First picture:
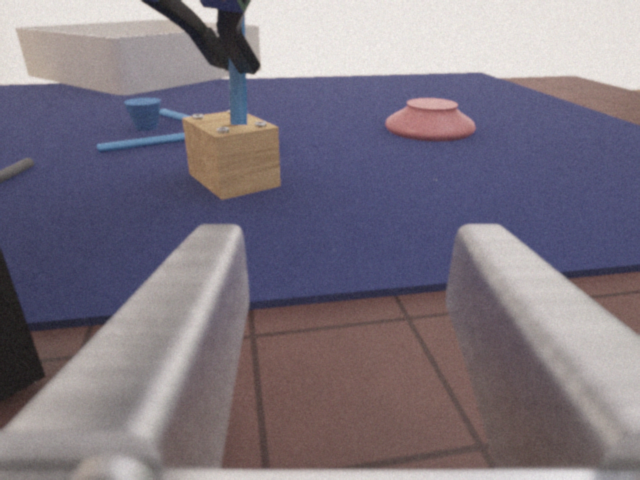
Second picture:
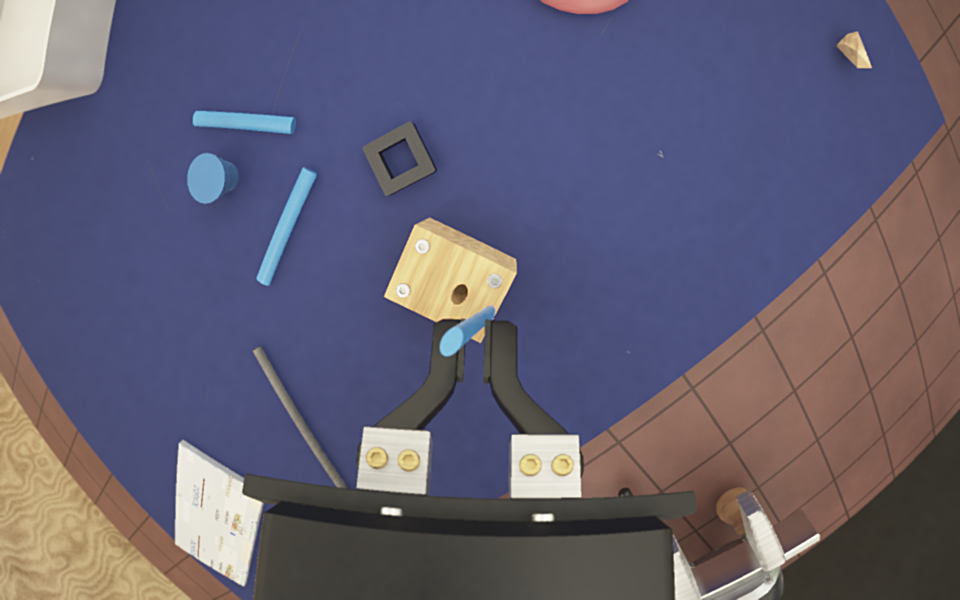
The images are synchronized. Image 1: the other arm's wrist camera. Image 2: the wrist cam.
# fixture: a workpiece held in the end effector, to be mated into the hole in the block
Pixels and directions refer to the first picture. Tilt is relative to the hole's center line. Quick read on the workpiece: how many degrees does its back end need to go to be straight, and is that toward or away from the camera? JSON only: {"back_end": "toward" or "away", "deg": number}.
{"back_end": "toward", "deg": 12}
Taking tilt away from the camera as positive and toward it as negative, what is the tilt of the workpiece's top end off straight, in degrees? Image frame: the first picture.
+12°
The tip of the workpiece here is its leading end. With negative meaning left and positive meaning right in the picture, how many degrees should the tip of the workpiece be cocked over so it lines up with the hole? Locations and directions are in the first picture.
3°
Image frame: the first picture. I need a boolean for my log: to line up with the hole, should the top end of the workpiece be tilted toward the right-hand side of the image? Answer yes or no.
no
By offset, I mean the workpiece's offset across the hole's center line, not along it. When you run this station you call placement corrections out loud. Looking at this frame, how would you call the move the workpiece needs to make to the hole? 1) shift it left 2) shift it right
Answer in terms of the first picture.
1
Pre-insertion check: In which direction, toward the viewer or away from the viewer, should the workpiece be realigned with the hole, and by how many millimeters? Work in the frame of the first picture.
Away from the viewer, 11 mm
